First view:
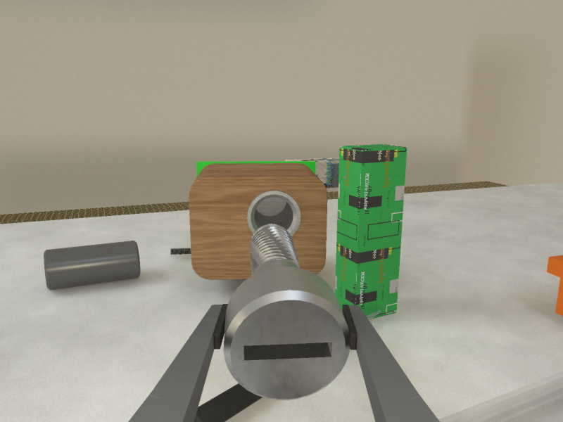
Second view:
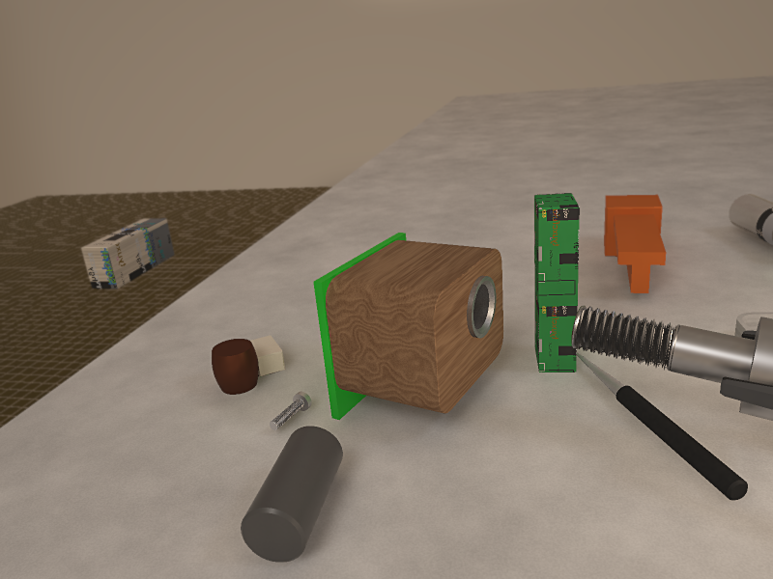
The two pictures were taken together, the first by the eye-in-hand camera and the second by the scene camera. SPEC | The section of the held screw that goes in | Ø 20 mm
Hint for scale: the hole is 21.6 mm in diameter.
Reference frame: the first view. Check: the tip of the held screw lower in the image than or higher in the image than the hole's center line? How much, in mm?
lower, 1.2 mm

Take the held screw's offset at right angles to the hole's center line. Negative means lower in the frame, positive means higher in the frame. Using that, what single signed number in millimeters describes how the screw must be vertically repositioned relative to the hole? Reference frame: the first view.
+1.2 mm

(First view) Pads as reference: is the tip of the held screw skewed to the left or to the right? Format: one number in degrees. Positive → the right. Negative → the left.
-5

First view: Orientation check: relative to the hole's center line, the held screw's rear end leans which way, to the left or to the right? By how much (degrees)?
0 degrees

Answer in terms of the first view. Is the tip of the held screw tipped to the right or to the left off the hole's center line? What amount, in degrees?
0 degrees

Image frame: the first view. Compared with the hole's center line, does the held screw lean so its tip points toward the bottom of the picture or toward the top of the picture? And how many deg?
up, 5 degrees

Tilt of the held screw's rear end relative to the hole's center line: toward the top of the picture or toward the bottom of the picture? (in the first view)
down
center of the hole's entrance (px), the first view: (274, 217)
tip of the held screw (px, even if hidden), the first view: (271, 243)
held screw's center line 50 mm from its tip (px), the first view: (279, 294)
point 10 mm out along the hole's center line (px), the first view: (275, 221)
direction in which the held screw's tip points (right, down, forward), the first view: [-0.09, -0.32, 0.94]
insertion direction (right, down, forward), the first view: [-0.08, -0.23, 0.97]
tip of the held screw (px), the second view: (577, 326)
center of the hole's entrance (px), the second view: (484, 307)
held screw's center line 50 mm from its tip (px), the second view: (703, 354)
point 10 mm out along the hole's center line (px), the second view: (504, 310)
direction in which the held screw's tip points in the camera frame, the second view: [-0.87, -0.19, 0.46]
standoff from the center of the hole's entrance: 44.9 mm
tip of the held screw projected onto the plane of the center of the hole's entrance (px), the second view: (481, 312)
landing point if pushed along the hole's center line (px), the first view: (267, 219)

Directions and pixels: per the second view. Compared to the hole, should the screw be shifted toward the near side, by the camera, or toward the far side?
Toward the far side, 2.9 mm.

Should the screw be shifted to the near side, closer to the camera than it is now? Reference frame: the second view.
No
